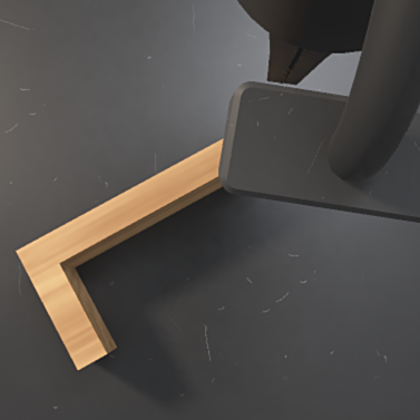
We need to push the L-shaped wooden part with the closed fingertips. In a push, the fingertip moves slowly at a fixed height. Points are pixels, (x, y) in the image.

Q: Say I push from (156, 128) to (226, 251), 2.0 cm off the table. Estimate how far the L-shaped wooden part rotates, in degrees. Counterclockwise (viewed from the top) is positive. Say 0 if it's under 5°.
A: -38
